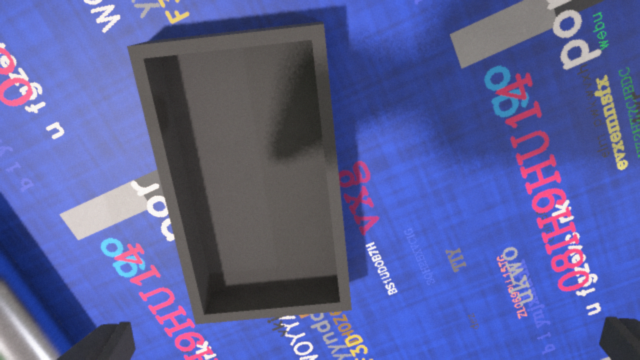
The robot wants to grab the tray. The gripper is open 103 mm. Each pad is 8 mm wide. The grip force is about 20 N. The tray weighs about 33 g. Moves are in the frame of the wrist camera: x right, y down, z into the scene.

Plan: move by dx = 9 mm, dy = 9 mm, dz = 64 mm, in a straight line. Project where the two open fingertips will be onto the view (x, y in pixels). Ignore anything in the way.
[230, 300] and [519, 297]

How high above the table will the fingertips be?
24 mm

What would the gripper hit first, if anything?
Nothing

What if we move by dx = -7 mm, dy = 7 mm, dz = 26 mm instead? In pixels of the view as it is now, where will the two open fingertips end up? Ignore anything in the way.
[144, 328] and [518, 324]

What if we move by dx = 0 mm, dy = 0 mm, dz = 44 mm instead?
[189, 288] and [517, 285]
